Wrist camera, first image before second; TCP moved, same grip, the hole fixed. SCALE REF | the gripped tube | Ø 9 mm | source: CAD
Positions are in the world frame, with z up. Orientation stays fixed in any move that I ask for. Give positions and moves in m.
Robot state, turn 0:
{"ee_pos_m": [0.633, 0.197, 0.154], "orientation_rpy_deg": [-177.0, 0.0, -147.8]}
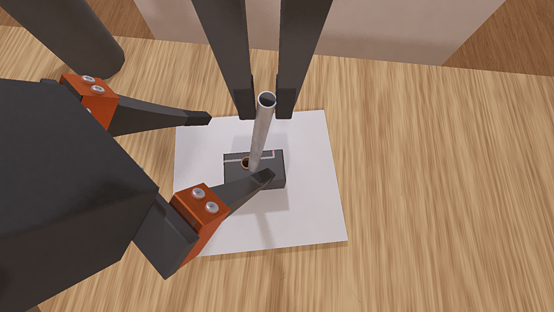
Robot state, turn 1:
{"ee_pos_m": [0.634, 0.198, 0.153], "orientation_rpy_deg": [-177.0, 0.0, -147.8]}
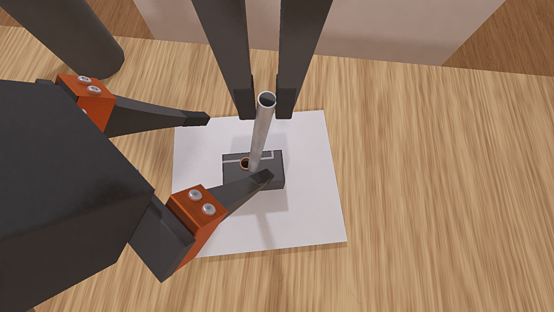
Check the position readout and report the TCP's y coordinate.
0.198 m
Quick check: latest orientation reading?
[-177.0, 0.0, -147.8]
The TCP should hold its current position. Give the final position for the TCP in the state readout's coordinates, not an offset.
[0.634, 0.198, 0.153]
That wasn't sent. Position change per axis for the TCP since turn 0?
[0.001, 0.001, -0.001]
